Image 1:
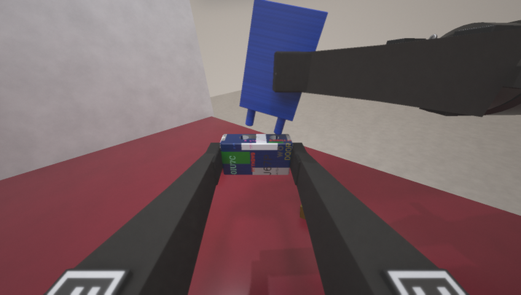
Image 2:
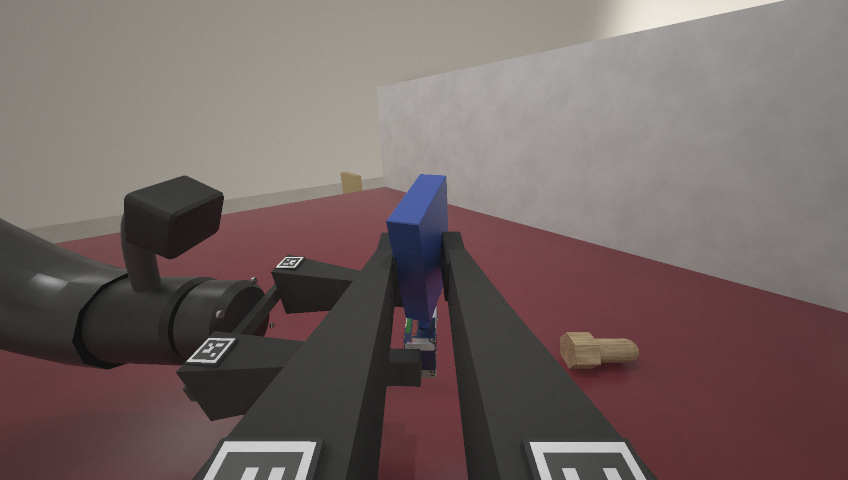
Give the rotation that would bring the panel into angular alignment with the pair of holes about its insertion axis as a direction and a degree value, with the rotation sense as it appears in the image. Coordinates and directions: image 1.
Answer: anticlockwise 16 deg

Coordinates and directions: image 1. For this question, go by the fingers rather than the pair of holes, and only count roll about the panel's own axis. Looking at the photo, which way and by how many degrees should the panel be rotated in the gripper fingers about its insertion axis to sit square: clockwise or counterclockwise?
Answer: counterclockwise, 19°

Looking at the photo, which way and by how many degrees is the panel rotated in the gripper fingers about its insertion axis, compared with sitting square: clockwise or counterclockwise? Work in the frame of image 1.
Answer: clockwise, 19°

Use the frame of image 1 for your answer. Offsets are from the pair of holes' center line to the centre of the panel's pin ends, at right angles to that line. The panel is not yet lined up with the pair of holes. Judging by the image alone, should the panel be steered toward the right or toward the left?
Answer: Toward the left

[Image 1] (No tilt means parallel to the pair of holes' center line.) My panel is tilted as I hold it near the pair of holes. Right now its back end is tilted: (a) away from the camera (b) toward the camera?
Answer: b

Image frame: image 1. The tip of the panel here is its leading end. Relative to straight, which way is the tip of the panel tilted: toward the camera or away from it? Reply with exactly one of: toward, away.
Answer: away

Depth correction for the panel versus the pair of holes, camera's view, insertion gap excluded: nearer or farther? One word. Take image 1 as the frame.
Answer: nearer

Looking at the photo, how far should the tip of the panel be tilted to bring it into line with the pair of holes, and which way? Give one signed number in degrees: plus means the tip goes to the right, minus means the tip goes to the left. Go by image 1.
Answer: 11°
